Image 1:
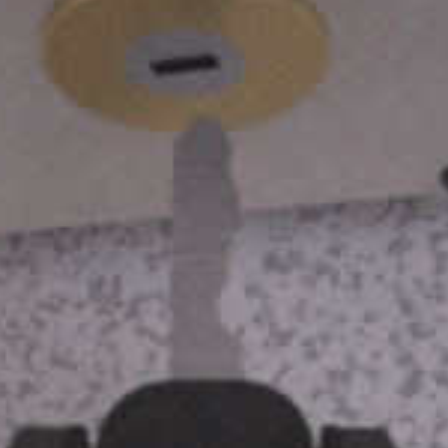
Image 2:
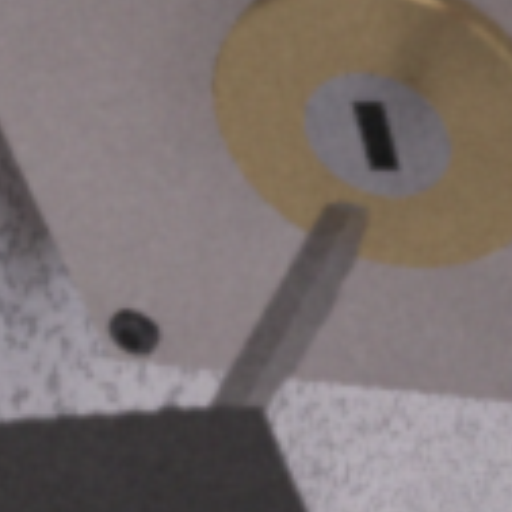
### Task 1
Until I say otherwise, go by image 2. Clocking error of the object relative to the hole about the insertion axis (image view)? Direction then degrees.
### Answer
CW 12 deg

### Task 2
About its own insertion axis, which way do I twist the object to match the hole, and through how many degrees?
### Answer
Counterclockwise, through 12 degrees.

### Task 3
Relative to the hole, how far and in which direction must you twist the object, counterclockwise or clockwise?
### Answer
Twist it 12° counterclockwise.

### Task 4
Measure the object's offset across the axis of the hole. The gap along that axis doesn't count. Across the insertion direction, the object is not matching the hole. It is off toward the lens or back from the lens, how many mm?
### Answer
Back from the lens, 2.0 mm.

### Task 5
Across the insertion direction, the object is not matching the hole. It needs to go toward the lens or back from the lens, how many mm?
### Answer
Toward the lens, 2.0 mm.

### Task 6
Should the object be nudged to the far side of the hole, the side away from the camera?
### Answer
No

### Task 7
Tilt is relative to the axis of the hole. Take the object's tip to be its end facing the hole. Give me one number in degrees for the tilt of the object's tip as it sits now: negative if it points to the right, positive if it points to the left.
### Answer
-2°

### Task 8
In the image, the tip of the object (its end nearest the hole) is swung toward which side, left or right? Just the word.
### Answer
right

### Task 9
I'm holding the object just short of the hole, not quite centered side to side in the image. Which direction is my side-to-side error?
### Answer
Rightward.
